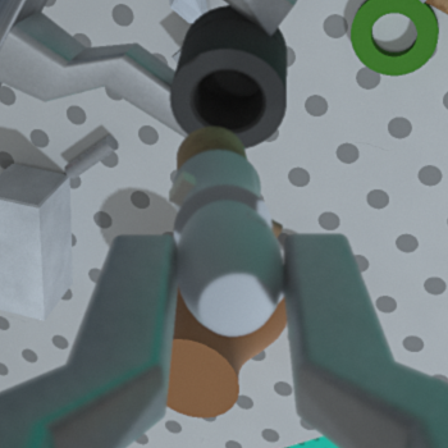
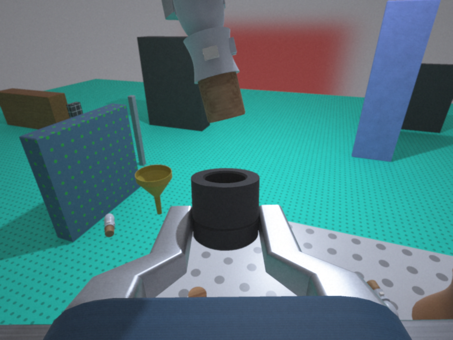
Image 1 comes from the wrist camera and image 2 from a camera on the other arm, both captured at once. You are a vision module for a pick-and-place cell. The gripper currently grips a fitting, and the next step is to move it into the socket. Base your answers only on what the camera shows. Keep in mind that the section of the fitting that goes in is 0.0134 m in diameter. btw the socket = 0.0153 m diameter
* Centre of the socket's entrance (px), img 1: x=228, y=102
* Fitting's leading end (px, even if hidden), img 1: x=210, y=157
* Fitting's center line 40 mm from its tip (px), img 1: x=230, y=273
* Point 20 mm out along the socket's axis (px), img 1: x=220, y=154
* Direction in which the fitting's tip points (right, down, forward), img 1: [-0.11, -0.40, 0.91]
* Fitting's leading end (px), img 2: x=226, y=118
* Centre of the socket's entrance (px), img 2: x=225, y=176
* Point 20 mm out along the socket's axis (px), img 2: x=224, y=122
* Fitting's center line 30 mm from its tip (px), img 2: x=204, y=27
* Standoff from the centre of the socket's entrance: 21.4 mm
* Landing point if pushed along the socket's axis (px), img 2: x=227, y=177
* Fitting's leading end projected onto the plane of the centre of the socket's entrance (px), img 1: x=219, y=101
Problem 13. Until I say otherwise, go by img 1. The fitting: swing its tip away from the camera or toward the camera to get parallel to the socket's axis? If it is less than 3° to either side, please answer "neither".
Toward
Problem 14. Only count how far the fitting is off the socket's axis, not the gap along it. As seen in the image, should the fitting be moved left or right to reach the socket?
Right
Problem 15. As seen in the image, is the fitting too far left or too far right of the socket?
Too far left
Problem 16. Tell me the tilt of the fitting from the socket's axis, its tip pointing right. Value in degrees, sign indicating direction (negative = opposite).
-7.9
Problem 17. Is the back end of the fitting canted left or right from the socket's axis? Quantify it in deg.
Right, 7.9°
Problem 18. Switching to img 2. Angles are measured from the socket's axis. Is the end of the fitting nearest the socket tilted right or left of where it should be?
right
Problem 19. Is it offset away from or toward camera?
Toward
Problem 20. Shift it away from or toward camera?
Away
